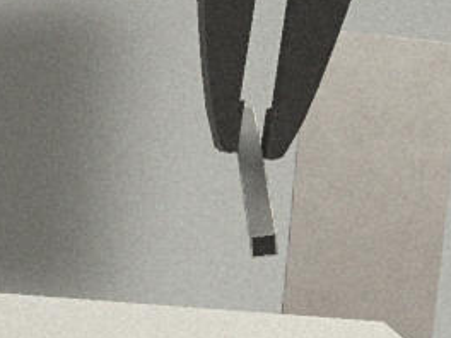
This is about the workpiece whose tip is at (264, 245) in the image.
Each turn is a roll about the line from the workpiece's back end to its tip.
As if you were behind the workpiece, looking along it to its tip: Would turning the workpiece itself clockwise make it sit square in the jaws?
no
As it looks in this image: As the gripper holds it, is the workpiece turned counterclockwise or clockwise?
counterclockwise
